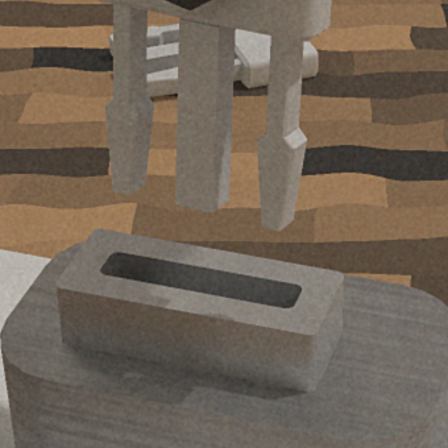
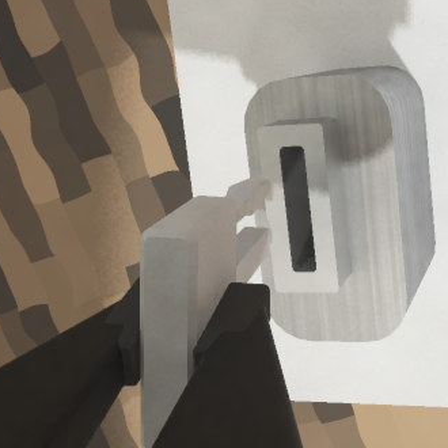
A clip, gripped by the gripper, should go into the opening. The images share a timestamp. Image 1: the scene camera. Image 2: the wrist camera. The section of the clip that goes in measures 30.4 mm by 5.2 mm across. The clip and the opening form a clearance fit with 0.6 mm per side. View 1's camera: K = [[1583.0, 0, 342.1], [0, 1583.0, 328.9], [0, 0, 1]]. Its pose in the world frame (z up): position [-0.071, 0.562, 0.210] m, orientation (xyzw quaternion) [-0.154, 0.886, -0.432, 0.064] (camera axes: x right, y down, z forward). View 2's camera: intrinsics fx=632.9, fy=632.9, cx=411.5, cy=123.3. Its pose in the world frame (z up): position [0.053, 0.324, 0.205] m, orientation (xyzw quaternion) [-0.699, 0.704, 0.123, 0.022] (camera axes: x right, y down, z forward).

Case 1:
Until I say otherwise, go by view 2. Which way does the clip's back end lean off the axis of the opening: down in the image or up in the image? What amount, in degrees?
up, 1°
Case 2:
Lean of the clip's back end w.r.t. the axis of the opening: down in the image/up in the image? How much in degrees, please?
up, 1°
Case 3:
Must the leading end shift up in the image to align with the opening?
yes
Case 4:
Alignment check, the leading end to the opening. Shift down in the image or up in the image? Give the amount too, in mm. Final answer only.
up, 2.3 mm
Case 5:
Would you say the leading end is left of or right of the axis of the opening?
left
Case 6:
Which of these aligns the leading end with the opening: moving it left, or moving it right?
right
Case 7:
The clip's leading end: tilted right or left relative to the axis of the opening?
left
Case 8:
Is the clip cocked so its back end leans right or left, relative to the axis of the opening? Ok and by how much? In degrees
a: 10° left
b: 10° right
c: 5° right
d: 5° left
b
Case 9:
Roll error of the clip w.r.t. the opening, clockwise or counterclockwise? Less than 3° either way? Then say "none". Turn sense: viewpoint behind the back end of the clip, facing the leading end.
clockwise
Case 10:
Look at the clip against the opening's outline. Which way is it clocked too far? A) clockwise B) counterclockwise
A
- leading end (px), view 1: [202, 204]
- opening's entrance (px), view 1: [200, 279]
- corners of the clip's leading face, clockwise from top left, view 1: [111, 190], [129, 179], [294, 218], [279, 231]
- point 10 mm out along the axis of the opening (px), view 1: [198, 226]
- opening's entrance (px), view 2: [298, 210]
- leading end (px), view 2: [256, 239]
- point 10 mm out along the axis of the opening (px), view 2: [281, 222]
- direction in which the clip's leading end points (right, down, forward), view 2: [0.02, -0.13, 0.99]
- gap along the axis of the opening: 16.3 mm
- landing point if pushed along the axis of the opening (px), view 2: [286, 218]
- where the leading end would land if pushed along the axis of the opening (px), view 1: [205, 294]
